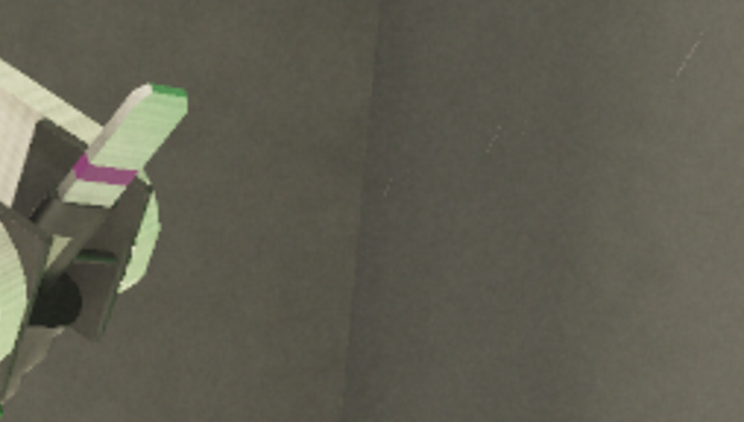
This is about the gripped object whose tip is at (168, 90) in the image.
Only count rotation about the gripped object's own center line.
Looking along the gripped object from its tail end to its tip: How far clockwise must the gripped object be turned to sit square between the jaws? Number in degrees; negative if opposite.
30
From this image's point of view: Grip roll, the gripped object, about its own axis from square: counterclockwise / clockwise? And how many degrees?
clockwise, 30°
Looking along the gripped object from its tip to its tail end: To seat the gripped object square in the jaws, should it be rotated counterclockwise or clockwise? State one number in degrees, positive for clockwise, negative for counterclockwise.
-30
